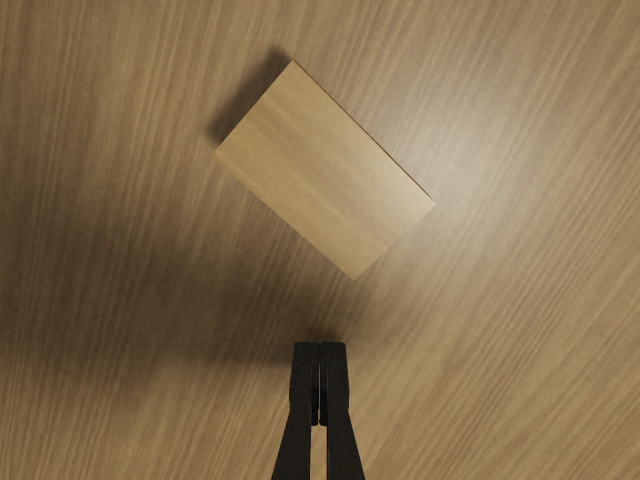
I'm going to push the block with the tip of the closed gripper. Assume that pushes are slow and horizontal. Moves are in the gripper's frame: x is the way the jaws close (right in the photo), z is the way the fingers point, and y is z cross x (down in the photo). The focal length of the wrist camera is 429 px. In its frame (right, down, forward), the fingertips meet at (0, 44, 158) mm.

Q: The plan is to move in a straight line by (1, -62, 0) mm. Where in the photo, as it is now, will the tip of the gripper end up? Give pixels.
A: (325, 196)

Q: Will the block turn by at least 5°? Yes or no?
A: Yes

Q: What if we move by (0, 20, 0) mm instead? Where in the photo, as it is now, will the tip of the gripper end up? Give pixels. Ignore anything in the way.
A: (319, 401)

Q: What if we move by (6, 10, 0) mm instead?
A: (334, 382)

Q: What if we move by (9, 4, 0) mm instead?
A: (344, 368)

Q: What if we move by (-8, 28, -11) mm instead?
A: (296, 442)

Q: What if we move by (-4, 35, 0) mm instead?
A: (308, 432)

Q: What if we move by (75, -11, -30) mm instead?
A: (576, 394)
